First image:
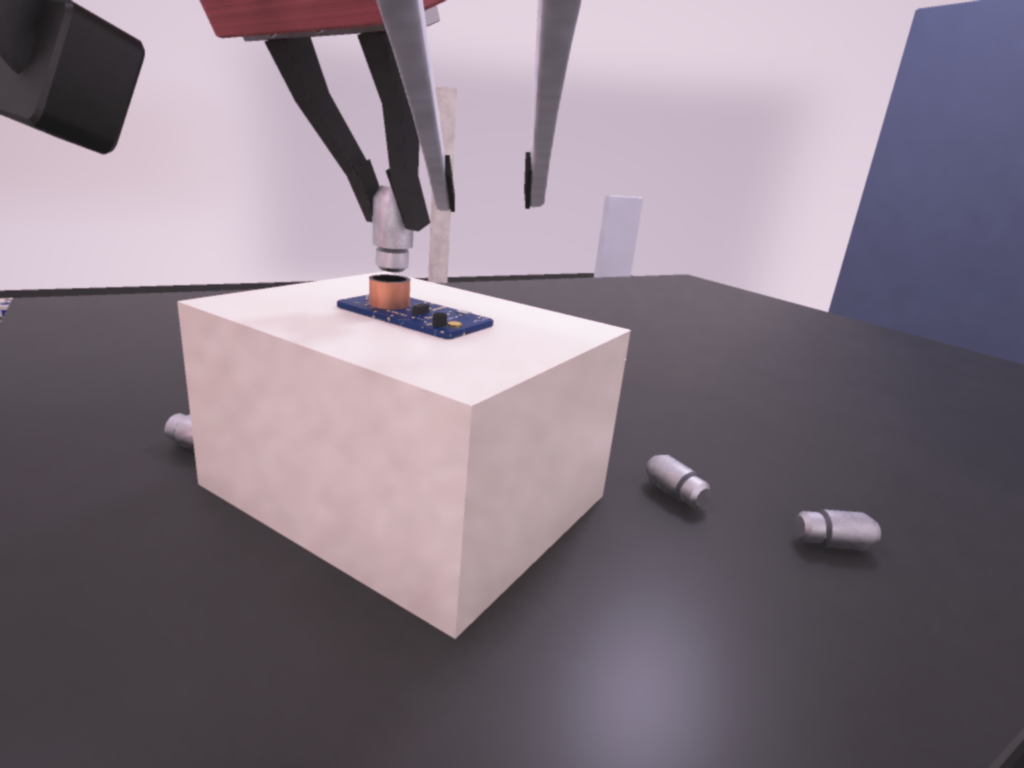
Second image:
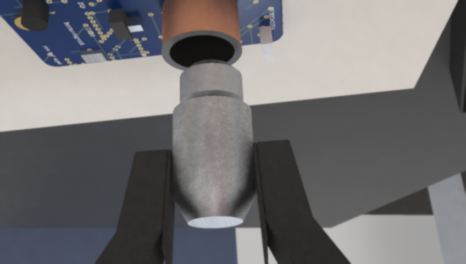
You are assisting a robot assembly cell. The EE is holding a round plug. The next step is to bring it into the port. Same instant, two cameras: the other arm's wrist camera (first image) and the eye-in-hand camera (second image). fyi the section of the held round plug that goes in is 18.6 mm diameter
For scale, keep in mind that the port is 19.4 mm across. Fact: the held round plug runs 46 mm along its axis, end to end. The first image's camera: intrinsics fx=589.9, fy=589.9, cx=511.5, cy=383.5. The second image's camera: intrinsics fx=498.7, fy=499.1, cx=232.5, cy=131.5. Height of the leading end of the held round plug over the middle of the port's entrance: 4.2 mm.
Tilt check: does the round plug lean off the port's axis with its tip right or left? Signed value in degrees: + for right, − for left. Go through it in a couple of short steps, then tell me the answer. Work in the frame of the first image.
Tip at x=392, y=269
30 mm back along its center line: x=393, y=216
If it were straight, that would be at x=393, y=216
The difference has a component of 0.6 px right
At about 1.84 px/mm, that's 0.6 / 1.84 = 0.3 mm
Its tail end leans asin(0.3 / 30) = 1° that way, so its tip points left
Answer: -1
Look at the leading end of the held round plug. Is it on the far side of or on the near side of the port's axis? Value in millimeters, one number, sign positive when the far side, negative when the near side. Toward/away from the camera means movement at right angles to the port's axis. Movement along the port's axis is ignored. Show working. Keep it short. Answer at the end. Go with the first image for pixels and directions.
The first image: tip at x=392, y=269, port at x=389, y=278
The second image: tip at x=210, y=70, port at x=202, y=52
Let g be the gap along the axis, d the offset away from the first image's camera, and s the offset to the right in the first image
s ≈ 1.1 mm
In the first image it looks 4.9 mm out along the axis: 0.98 g + 0.2 d = 4.9
In the second image it looks 2.3 mm across the axis (right is positive): 0.79 d - 0.62 s = 2.3
Solving: g = 4.2 mm, d = 3.8 mm
Answer: 3.8
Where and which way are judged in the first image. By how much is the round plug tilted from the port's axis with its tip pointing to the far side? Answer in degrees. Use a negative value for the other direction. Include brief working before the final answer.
If it were straight, the round plug would be seen about 79° from end-on
It's seen about 78° from end-on
Its tail end leans 79 - 78 = 1° to the near side, so its tip points to the far side
Answer: 1
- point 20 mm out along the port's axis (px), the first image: x=390, y=243
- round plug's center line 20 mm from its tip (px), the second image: x=212, y=132
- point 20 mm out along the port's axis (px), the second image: x=205, y=114
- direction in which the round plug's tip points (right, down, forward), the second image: [-0.04, -0.93, 0.37]
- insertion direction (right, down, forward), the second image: [-0.06, -0.93, 0.37]
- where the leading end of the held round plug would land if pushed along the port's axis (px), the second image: x=210, y=58
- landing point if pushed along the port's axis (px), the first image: x=391, y=277
